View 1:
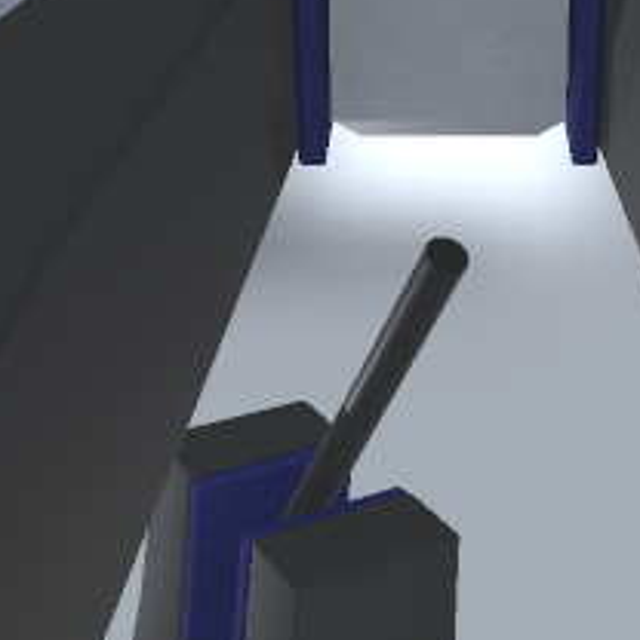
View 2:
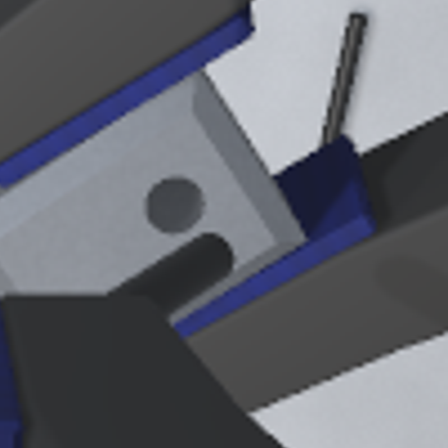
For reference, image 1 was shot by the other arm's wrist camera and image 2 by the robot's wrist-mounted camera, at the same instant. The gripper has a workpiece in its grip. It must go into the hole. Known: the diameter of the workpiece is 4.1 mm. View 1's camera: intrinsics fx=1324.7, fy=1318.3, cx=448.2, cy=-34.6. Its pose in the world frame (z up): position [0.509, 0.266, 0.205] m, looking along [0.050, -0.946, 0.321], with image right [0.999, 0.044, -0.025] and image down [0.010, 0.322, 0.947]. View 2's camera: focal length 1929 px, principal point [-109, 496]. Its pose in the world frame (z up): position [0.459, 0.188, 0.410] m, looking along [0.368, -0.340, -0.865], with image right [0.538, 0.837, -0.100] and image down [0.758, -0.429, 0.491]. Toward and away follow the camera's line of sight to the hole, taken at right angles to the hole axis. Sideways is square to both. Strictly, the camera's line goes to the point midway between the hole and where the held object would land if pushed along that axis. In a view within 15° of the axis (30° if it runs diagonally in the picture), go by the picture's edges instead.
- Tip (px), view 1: [447, 255]
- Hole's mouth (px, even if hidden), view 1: [438, 114]
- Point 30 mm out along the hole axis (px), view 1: [439, 427]
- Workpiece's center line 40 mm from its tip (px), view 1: [320, 486]
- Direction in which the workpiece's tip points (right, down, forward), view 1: [0.33, -0.74, -0.59]
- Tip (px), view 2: [210, 257]
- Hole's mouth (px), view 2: [174, 205]
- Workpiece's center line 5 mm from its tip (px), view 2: [184, 274]
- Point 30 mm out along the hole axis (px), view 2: [227, 342]
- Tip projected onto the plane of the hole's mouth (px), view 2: [189, 205]
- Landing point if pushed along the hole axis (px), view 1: [447, 118]
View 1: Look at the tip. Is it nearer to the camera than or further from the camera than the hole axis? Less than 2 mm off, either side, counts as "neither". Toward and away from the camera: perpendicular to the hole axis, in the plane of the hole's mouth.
neither
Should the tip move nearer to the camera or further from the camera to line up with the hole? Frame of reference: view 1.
Further
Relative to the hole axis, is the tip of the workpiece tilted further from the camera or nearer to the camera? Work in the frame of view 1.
Nearer
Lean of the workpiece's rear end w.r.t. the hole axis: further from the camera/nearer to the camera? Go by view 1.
Further
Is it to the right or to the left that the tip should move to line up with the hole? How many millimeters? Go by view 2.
Left, 1.2 mm
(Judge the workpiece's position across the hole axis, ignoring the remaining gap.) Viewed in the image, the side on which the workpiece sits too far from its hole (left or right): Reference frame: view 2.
Right
